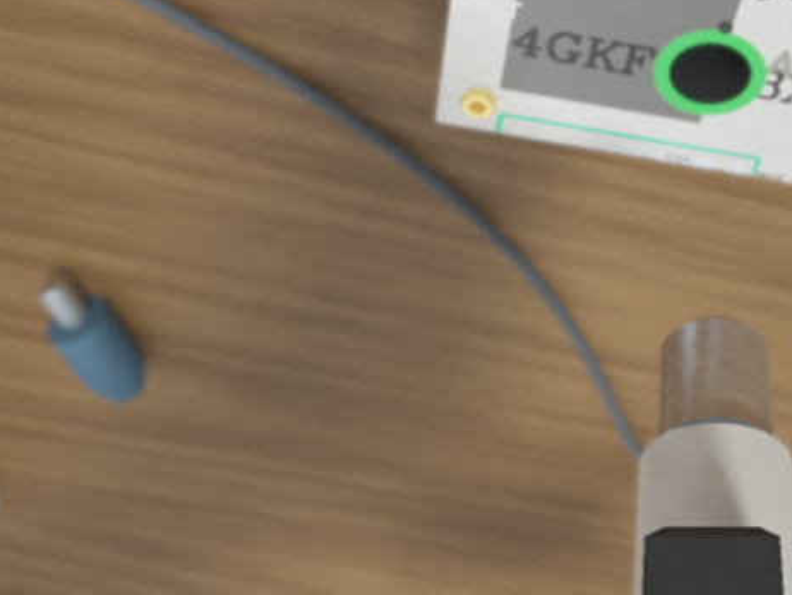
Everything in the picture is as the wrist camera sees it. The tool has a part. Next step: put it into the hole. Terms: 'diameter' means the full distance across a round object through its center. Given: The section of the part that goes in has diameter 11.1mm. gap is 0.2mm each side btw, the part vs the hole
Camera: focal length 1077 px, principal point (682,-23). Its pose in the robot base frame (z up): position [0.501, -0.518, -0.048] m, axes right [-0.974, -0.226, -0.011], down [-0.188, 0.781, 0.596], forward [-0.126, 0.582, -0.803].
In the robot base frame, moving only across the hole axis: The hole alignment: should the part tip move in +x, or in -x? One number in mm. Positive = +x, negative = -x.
0.0
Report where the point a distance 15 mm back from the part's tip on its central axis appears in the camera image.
(716,476)
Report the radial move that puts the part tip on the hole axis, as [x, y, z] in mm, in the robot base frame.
[0.0, 0.0, 0.0]
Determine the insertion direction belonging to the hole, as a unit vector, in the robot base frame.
[0.00, 0.00, -1.00]
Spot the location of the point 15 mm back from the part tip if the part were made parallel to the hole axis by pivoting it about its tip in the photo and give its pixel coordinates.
(716,476)
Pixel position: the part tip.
(714,337)
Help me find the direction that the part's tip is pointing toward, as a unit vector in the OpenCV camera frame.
[0.01, -0.60, 0.80]
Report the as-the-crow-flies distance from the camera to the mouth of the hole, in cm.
14.7 cm
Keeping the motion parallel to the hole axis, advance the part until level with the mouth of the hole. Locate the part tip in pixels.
(710,74)
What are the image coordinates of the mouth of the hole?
(710,74)
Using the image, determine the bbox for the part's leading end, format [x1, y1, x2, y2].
[677, 315, 751, 359]
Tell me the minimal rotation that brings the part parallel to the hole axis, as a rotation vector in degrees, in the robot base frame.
[0, 0, 0]
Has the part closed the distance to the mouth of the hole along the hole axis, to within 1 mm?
No
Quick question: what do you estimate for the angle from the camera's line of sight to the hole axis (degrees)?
42 degrees
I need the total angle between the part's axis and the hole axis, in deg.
0 degrees
